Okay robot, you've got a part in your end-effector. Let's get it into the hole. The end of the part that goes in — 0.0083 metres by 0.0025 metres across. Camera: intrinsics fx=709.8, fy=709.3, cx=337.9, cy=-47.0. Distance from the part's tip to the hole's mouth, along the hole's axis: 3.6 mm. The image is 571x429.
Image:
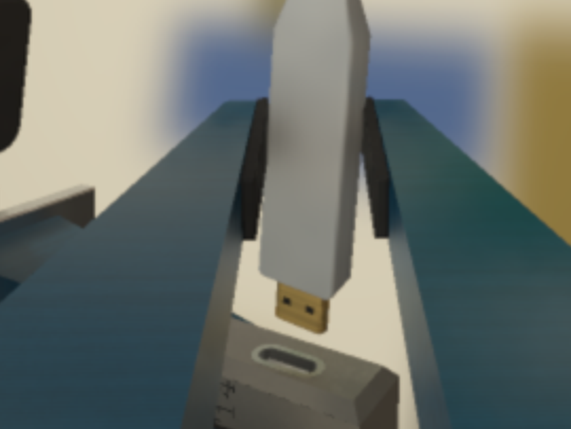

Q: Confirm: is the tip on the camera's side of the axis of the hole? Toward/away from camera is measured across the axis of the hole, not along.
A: no

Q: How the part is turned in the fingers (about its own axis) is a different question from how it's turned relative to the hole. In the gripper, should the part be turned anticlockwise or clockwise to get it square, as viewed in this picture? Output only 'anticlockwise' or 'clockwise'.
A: anticlockwise

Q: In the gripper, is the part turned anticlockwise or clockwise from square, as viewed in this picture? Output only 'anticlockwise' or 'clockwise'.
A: clockwise

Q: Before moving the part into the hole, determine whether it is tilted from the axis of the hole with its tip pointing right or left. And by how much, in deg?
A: 2 degrees left

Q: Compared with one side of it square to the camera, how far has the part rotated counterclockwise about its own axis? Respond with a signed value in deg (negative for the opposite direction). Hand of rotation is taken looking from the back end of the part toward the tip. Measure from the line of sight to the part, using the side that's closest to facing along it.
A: -27

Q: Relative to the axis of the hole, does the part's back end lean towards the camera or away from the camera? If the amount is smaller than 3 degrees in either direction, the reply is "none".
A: towards
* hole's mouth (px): (287, 360)
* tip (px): (300, 322)
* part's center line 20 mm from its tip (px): (310, 189)
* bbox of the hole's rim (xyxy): [258, 348, 317, 373]
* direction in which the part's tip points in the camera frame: [-0.07, 0.99, 0.12]
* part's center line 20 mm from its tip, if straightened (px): (304, 181)
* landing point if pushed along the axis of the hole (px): (300, 348)
